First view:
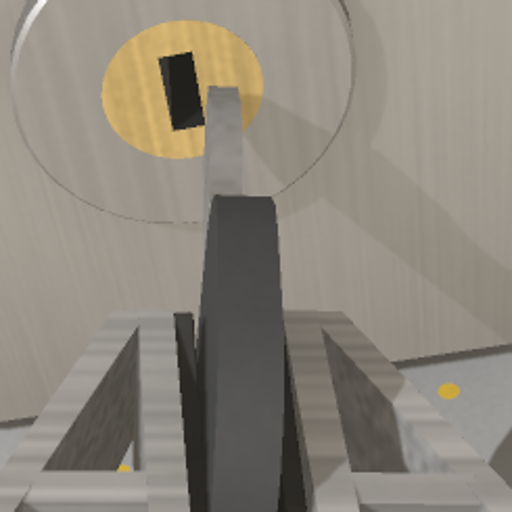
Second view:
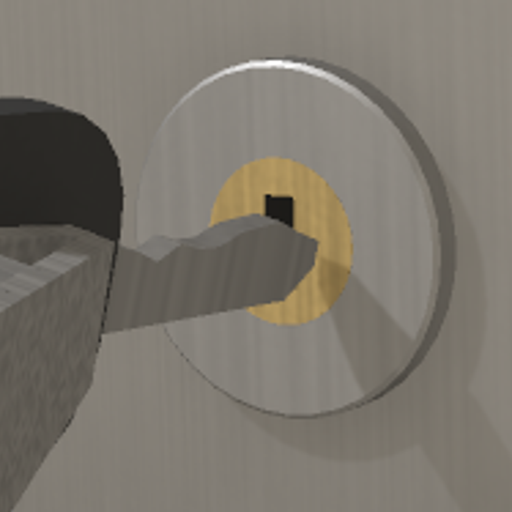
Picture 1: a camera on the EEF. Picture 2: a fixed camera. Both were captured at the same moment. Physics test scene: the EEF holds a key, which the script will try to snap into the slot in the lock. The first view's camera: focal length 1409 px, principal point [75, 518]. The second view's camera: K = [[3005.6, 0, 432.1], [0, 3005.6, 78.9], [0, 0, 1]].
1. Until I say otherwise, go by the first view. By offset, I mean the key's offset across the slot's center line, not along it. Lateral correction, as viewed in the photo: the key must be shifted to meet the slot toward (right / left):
Left
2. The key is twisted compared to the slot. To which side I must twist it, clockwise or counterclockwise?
Counterclockwise
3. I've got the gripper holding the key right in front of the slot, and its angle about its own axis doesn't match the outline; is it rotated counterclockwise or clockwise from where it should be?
It's rotated 13° clockwise from where it should be.
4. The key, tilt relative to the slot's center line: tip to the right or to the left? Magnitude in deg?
3° right
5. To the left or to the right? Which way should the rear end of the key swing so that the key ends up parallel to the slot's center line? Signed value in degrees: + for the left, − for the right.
-3
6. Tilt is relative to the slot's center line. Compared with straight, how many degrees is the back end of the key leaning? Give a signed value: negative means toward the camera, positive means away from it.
-4°
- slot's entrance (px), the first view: [182, 92]
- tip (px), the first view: [221, 97]
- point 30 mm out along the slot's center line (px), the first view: [204, 371]
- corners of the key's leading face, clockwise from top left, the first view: [207, 85], [237, 86], [235, 109], [205, 108]
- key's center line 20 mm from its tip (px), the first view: [224, 261]
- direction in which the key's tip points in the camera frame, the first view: [0.06, -0.75, 0.66]
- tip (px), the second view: [303, 249]
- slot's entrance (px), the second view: [280, 241]
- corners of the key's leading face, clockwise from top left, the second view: [294, 231], [318, 240], [313, 266], [288, 257]
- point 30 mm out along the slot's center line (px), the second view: [30, 316]
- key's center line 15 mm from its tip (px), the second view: [178, 269]
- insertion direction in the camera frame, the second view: [0.50, -0.12, 0.86]
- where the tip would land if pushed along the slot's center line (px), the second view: [314, 245]
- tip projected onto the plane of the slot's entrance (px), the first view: [220, 86]
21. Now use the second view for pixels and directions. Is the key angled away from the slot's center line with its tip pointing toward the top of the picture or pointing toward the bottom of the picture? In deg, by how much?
5° down
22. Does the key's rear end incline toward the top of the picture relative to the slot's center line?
yes
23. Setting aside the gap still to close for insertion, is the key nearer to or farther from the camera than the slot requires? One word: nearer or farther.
nearer
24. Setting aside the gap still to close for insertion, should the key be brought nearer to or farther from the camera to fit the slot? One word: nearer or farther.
farther
